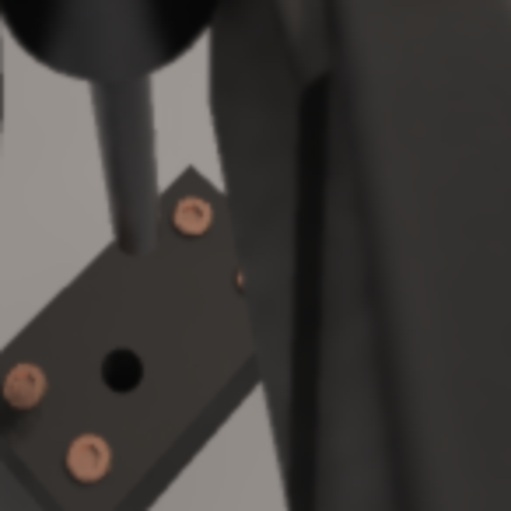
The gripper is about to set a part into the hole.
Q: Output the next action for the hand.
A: Swing the part's tail end 5° to the far side, pivoting on its bottom. Shift the part 2.4 mm left. Then slide it straight in.
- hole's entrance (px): (122, 370)
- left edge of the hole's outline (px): (100, 371)
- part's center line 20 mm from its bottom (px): (127, 151)
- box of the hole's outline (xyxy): [100, 348, 143, 393]
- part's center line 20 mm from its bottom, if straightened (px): (133, 132)
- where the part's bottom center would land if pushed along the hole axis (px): (142, 369)
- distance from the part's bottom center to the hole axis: 2.4 mm
